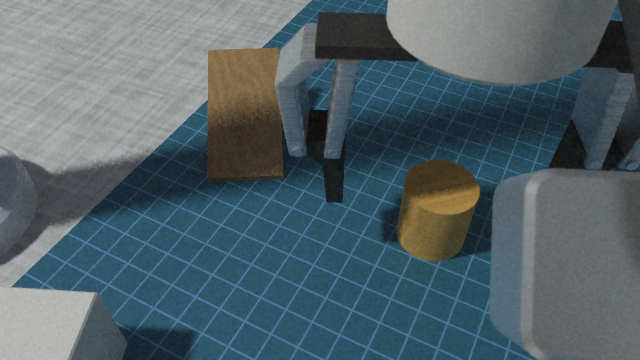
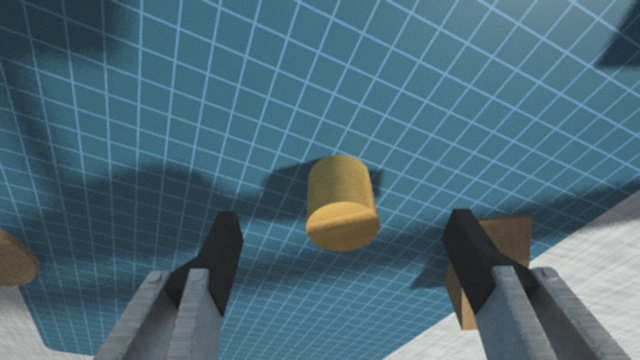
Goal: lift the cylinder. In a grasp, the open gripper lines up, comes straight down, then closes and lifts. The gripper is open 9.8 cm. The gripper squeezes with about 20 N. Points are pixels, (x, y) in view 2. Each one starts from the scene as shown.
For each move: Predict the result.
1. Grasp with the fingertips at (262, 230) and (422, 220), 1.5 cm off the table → It slips out as the fingers close.
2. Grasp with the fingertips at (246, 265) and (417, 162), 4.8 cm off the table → The fingers miss it, and close on air.
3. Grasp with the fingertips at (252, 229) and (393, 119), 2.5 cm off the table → A finger catches its edge, and pushes it aside.
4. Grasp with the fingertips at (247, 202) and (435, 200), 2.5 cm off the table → It's held firmly, and lifts cleanly.
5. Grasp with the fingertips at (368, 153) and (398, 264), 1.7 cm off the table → A finger catches its edge, and pushes it aside.
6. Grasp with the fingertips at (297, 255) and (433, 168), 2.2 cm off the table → It's held firmly, and lifts cleanly.
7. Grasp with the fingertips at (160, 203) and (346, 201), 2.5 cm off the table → A finger hits the cylinder on the way in.
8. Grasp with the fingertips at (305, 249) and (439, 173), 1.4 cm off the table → It slips out as the fingers close.
